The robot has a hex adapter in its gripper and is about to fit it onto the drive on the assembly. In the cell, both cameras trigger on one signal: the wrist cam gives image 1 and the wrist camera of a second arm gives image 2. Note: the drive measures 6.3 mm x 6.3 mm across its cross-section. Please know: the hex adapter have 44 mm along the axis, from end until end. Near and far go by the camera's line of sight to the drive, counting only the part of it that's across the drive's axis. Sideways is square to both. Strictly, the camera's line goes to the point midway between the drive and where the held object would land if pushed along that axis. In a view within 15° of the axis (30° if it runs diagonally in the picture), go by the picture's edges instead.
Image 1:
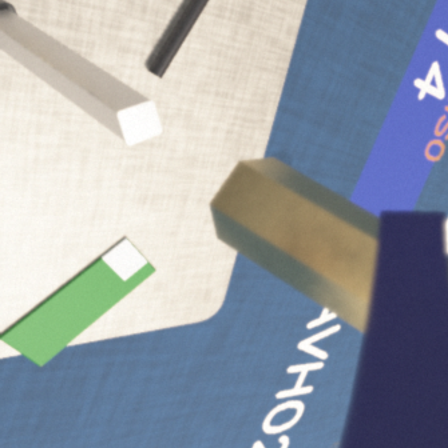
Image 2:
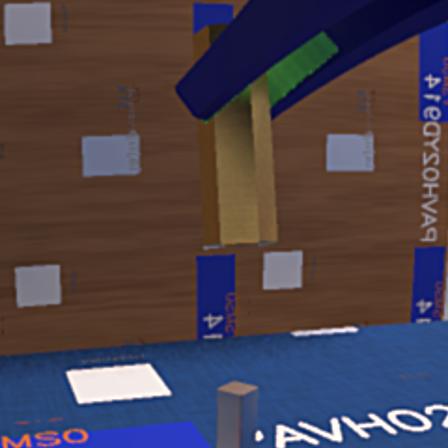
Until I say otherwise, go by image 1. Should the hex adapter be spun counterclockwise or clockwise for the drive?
Clockwise

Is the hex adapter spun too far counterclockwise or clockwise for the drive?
Counterclockwise

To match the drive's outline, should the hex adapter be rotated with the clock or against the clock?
with

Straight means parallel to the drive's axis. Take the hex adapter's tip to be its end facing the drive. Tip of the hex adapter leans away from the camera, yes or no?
No

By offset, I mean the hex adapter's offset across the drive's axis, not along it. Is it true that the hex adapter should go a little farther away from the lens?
No
